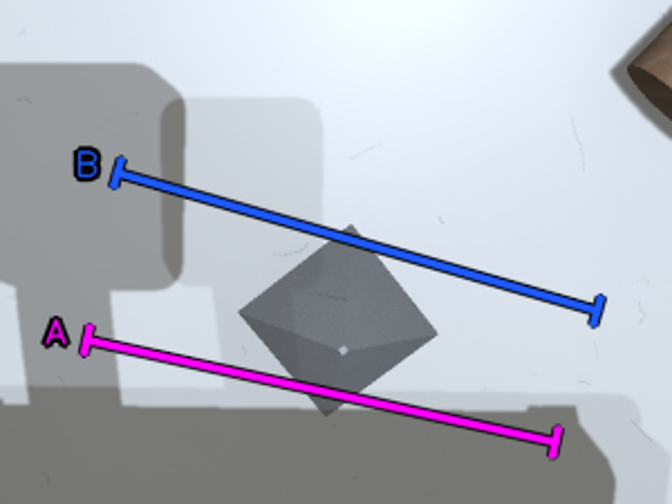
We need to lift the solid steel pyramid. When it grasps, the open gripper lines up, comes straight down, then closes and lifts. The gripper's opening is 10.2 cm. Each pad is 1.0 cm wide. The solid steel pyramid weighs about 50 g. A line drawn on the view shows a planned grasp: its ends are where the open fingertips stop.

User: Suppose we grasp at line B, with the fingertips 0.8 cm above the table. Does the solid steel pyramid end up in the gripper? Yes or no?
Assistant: No
